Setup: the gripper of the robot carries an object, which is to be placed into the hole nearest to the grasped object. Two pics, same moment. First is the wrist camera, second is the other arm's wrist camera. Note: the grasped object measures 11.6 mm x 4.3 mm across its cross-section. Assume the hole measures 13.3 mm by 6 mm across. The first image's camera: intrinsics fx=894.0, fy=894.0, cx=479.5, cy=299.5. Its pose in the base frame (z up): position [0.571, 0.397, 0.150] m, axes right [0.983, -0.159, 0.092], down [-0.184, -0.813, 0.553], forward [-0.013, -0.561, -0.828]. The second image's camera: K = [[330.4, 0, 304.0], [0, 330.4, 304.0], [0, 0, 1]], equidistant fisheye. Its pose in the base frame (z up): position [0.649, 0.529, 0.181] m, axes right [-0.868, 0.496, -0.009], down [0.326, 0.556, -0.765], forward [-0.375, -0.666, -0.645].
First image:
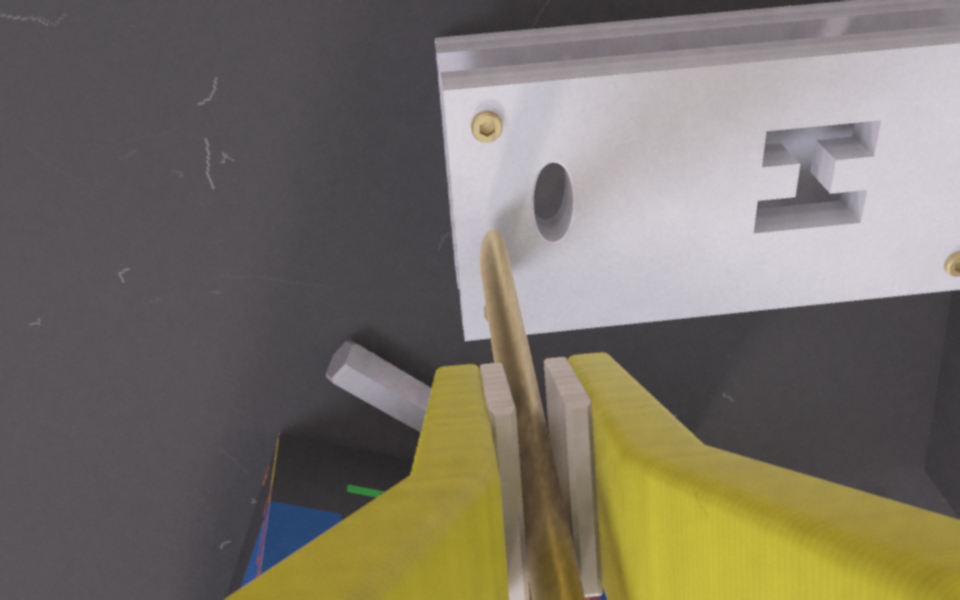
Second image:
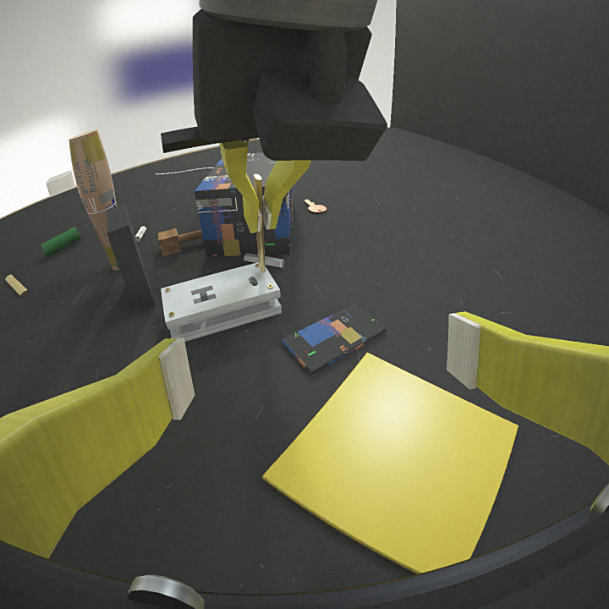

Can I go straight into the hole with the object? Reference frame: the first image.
Not yet. Swing the object's rear end 5 degrees farther from the camera, pivoting on its leading end. Shift the object 10.8 mm right and 4.7 mm closer to the camera. Then guide it straight in.
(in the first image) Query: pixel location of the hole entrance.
(553, 204)
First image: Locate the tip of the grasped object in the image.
(494, 263)
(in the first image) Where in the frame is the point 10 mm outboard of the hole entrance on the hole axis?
(565, 238)
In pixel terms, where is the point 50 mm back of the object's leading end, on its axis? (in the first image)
(537, 493)
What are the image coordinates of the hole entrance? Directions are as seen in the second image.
(253, 280)
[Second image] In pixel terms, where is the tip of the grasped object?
(262, 268)
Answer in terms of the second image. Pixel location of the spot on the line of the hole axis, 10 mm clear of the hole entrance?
(251, 270)
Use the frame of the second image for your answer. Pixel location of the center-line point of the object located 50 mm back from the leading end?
(259, 212)
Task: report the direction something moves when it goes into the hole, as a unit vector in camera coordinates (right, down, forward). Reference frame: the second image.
[0.01, 0.76, 0.64]
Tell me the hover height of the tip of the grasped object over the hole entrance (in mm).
4.1 mm
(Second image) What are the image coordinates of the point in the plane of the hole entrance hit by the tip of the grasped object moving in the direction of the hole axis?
(262, 273)
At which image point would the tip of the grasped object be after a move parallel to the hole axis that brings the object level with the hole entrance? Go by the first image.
(491, 250)
